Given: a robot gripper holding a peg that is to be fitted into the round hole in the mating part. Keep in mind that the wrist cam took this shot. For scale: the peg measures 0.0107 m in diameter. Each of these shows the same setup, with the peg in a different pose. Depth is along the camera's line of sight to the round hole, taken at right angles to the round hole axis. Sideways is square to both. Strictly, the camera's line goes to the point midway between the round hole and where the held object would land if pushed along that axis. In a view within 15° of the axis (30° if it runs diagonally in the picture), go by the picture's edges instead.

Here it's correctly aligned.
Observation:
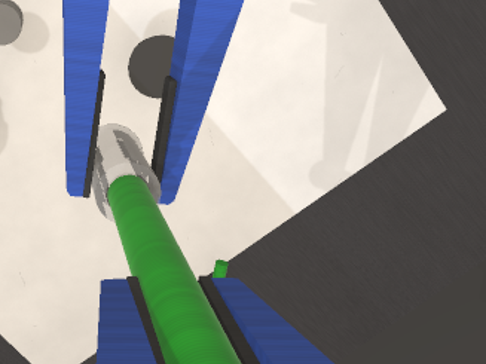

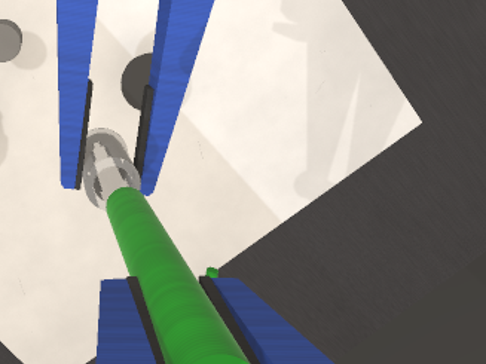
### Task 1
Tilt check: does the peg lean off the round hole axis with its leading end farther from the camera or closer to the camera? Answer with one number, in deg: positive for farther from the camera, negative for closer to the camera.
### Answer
2
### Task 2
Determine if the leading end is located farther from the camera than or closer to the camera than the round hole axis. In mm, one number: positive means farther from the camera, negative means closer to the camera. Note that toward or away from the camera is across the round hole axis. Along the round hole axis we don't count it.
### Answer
-2
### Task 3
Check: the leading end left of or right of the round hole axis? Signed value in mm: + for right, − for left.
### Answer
1
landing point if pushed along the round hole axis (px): (114, 178)
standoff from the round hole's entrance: 24 mm

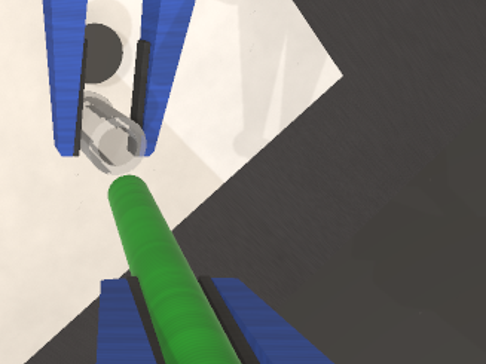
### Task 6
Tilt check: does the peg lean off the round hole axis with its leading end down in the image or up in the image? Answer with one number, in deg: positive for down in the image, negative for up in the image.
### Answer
-1
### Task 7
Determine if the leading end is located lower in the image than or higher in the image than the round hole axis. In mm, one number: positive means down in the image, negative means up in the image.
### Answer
8
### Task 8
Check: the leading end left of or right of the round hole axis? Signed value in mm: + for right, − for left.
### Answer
-2
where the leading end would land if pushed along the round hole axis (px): (109, 174)
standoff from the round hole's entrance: 17 mm

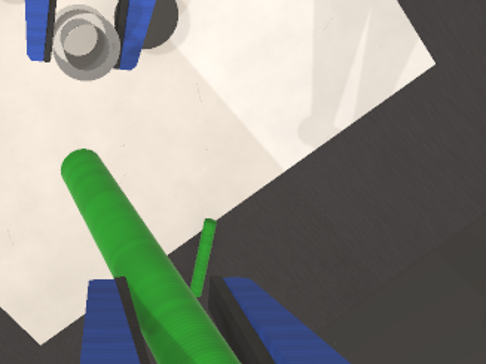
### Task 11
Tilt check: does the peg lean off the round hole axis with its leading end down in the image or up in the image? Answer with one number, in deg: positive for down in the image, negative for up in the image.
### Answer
-10
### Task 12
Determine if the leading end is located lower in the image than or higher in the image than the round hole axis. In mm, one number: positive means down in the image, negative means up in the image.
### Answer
29
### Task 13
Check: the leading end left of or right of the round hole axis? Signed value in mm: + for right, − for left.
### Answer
-2
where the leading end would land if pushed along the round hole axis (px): (79, 158)
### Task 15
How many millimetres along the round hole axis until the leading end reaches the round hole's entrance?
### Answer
Unclear when looking along the axis: probably 6 to 21 mm. A side view would help.

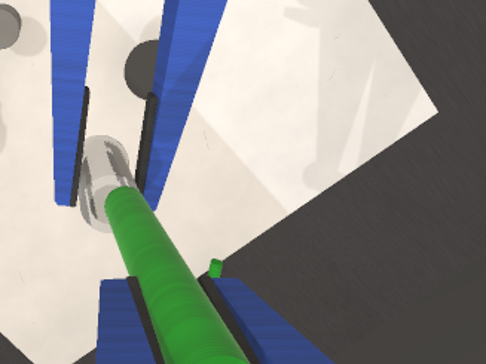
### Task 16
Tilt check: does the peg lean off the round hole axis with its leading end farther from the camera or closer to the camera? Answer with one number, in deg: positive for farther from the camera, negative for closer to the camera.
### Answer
4
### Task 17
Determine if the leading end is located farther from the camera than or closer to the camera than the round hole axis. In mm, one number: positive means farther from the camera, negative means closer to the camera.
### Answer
-2
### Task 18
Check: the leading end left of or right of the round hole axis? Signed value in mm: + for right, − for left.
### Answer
3
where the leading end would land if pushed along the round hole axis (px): (120, 194)
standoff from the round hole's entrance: 8 mm

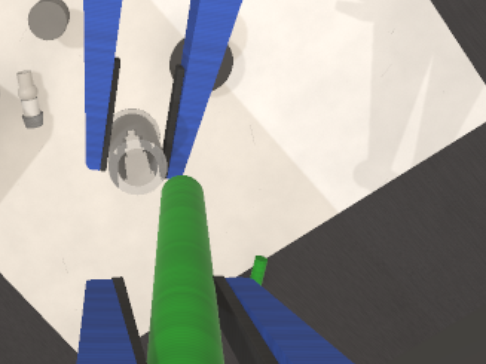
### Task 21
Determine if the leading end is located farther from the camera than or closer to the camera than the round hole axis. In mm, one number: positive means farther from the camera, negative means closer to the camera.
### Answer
4
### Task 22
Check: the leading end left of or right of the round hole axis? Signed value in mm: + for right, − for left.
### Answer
10
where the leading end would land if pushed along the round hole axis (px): (172, 169)
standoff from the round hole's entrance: 20 mm

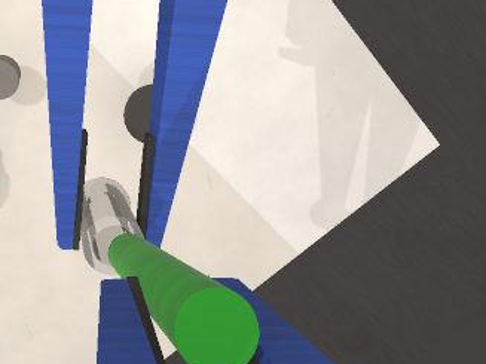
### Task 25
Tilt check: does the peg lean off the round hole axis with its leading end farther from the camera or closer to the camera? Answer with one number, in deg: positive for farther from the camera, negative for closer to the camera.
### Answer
14
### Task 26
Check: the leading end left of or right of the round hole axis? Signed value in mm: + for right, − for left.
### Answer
3
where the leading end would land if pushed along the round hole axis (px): (124, 243)
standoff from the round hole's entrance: 8 mm

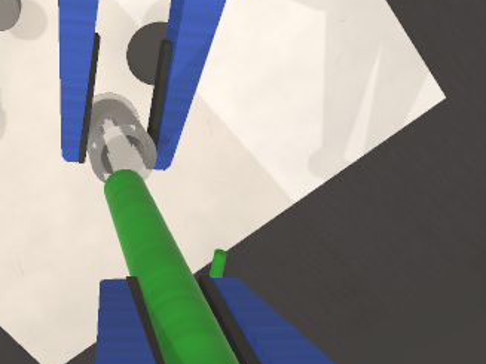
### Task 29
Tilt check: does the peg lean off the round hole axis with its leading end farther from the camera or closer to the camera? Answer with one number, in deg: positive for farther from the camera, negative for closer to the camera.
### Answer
-2
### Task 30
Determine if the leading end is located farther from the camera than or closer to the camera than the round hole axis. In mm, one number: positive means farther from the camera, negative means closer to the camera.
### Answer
8
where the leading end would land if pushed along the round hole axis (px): (123, 186)
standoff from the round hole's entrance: 1 mm
